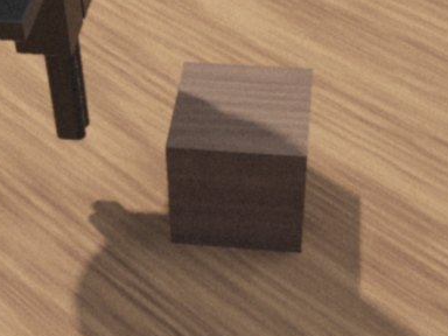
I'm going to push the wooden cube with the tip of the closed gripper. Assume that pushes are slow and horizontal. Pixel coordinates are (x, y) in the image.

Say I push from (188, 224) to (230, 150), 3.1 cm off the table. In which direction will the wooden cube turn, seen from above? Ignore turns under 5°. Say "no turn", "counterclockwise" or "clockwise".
no turn
